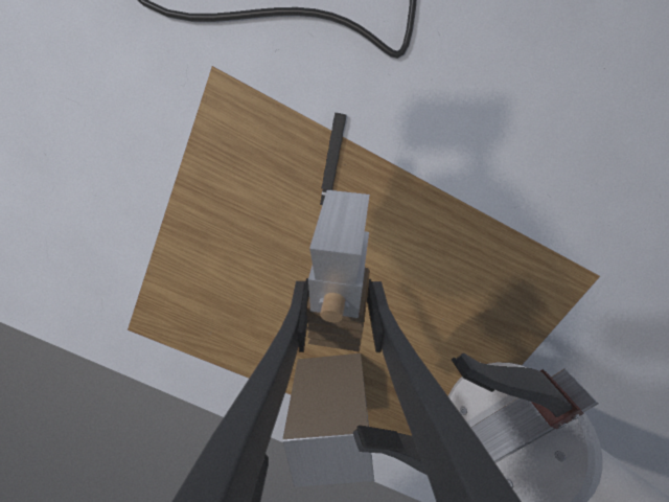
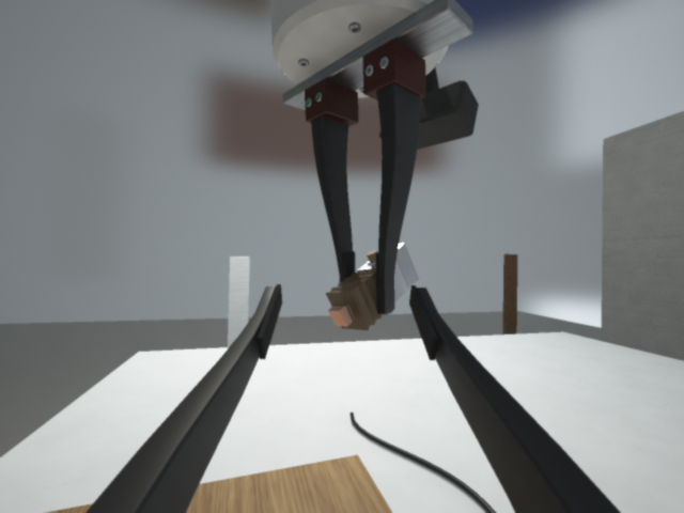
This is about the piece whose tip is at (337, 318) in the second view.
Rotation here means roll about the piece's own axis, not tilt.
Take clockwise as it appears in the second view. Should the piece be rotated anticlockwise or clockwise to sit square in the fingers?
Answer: Clockwise

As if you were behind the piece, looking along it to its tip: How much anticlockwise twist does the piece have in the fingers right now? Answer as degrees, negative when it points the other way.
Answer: -9
